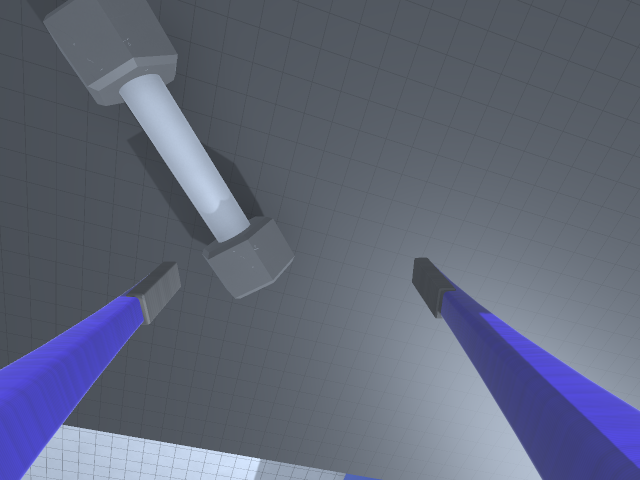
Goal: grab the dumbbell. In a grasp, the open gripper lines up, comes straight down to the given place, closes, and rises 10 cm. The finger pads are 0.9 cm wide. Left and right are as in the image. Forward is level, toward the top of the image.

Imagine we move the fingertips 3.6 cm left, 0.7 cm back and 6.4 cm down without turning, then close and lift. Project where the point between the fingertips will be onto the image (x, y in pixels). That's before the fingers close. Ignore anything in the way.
[243, 238]

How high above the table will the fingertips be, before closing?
4.0 cm

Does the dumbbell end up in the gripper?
No.

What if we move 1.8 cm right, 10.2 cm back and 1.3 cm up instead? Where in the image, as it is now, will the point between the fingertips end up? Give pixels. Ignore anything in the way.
[337, 468]

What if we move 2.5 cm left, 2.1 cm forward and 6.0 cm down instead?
[257, 194]
